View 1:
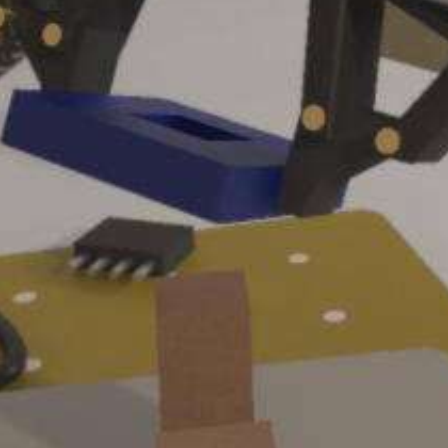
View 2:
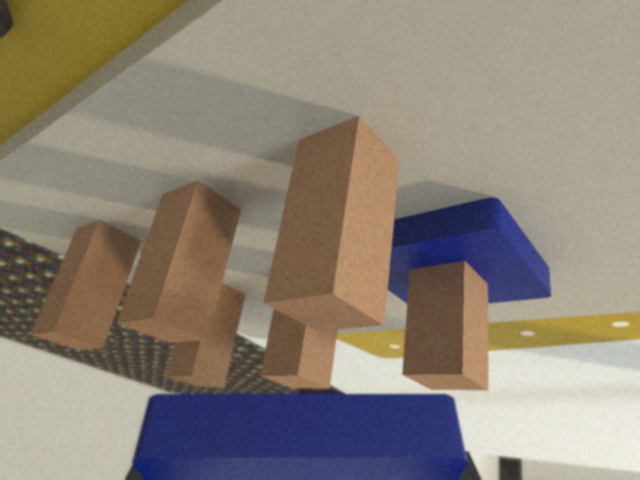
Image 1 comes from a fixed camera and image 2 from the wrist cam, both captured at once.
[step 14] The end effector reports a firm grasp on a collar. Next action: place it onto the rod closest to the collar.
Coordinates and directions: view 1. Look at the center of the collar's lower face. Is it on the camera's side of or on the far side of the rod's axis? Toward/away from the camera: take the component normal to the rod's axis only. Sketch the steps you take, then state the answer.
View 1: leading end at (180, 177), rod at (201, 292)
View 2: leading end at (304, 452), rod at (323, 314)
Let g be the gap along the axis, d the offset away from view 1's camera, and s the offset to the right in view 1
s ≈ -3.2 mm
In view 1 it looks 22.7 mm out along the axis: 0.9 g + 0.43 d = 22.7
In view 2 it looks 27.7 mm out along the axis: 0.95 g - 0.24 d - 0.2 s = 27.7
Solving: g = 27.4 mm, d = -4.5 mm
So: Camera's side
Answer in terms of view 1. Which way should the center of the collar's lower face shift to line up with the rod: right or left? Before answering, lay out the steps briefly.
Leading end at (180, 177), rod at (201, 292)
Gap along the axis ≈ 27.3 mm
Pushed straight on, it lands at (186, 303)
Its miss has a component of 15.7 px left
Scale that way ≈ 4.93 px/mm
Offset = 15.7 / 4.93 = 3.2 mm
So: Right
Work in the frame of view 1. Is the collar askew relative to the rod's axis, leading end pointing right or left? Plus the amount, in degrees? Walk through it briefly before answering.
Leading end at (180, 177)
10 mm back along its center line: (193, 128)
If it were straight, that would be at (178, 129)
The difference has a component of 15.1 px right
At about 5.14 px/mm, that's 15.1 / 5.14 = 2.9 mm
Its back end leans asin(2.9 / 10) = 17° that way, so its leading end points left
So: 17 degrees left
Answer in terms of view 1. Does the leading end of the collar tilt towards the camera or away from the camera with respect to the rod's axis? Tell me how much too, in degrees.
9 degrees towards
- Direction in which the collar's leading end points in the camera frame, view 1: [-0.26, 0.97, 0.02]
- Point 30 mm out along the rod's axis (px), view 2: (300, 465)
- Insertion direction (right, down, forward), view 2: [0.15, -0.88, 0.45]
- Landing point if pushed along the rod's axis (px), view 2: (324, 322)
